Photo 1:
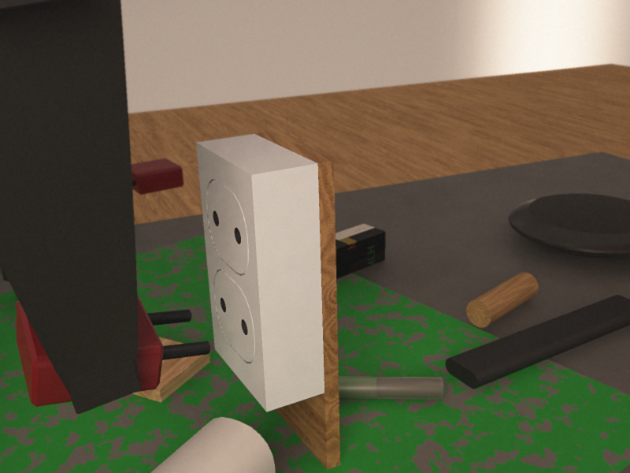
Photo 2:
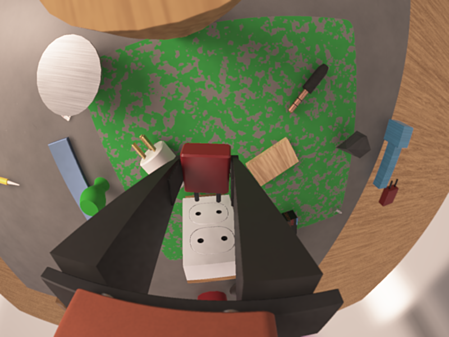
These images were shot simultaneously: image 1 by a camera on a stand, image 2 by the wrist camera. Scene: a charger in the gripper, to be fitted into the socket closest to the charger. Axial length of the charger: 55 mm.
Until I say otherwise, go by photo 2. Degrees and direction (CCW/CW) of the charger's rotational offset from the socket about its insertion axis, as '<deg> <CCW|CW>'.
10 CW

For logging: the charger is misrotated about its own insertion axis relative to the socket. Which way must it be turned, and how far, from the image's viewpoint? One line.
counterclockwise 10 degrees

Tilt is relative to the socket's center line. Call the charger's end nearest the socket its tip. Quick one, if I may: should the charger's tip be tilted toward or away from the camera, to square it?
Toward

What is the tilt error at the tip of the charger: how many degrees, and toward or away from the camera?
9° away from the camera

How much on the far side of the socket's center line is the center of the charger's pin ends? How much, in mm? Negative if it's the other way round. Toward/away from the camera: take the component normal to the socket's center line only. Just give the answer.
2.2

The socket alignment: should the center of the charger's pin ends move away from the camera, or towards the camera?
Towards
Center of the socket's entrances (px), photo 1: (233, 315)
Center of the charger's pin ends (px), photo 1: (199, 330)
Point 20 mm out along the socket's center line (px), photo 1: (176, 330)
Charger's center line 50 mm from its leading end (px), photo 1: (40, 348)
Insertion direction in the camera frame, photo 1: [0.88, -0.20, 0.43]
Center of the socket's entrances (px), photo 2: (208, 212)
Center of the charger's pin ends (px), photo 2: (207, 200)
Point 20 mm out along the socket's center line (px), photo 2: (207, 195)
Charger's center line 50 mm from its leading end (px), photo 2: (206, 154)
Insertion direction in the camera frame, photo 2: [-0.02, 0.87, 0.50]
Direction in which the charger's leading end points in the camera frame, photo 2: [-0.04, 0.77, 0.63]
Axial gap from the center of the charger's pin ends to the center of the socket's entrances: 12.4 mm
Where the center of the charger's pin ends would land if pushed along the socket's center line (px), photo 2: (208, 211)
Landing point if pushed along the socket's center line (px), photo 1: (233, 321)

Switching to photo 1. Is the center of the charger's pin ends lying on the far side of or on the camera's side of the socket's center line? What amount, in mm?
Far side, 1.0 mm
